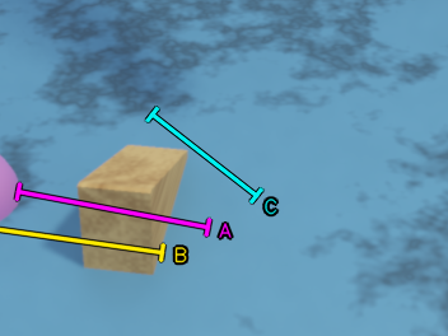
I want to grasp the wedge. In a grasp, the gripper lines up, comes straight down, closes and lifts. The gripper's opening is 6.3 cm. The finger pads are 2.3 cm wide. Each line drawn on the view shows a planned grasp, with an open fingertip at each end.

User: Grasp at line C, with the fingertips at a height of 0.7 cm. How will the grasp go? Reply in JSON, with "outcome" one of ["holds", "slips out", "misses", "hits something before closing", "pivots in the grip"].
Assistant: {"outcome": "slips out"}
